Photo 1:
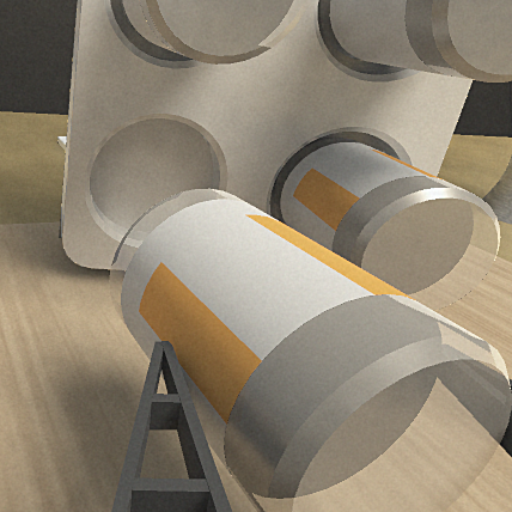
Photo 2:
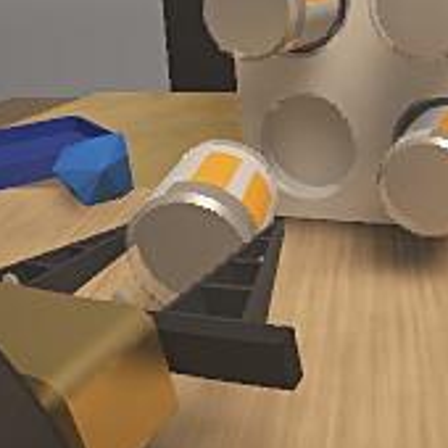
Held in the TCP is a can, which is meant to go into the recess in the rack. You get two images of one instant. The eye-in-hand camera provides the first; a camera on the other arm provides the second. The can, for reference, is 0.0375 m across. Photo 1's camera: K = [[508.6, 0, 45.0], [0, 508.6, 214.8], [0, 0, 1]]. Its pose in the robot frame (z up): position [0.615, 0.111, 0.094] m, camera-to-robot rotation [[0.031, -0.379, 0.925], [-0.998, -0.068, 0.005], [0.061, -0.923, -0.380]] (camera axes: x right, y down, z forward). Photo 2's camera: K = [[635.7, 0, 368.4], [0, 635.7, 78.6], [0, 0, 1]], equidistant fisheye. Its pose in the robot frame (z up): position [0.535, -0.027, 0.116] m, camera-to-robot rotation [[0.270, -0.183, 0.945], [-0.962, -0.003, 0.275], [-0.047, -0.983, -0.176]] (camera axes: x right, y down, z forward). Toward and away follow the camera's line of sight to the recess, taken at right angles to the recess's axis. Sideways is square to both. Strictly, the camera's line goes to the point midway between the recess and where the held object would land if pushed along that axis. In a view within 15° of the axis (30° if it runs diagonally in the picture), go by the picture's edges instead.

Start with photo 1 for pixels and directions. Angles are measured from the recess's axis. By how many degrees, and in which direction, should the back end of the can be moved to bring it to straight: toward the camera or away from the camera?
9°, toward the camera

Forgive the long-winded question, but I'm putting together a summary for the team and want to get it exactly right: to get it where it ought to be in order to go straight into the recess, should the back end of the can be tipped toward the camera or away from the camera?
Toward

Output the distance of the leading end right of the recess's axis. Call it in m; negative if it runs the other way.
-0.003

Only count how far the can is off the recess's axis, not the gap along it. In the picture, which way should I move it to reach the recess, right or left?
right

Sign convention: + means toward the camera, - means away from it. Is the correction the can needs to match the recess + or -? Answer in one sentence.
The correction is -.

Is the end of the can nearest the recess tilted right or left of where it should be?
left

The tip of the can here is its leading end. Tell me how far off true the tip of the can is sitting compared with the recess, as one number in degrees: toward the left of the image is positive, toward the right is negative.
15°

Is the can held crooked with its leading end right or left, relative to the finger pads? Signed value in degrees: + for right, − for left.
-17

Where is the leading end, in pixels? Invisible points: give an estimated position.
[183, 263]

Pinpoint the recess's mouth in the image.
[155, 184]

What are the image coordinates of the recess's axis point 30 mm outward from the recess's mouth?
[172, 218]

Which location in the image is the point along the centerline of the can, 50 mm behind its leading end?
[364, 429]

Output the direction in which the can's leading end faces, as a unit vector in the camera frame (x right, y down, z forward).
[-0.26, -0.38, 0.89]

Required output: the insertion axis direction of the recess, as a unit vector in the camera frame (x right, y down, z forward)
[0.03, -0.38, 0.93]

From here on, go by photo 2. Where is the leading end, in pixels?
[226, 189]

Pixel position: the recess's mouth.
[304, 146]

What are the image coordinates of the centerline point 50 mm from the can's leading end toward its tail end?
[193, 249]

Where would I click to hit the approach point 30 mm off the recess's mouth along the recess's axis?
[276, 167]

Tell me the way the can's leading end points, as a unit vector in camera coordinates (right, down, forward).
[-0.02, -0.17, 0.98]

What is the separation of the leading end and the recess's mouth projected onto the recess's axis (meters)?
0.063 m

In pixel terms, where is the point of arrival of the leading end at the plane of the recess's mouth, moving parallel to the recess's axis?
[293, 141]

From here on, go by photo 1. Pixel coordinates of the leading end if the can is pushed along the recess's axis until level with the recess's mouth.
[142, 177]
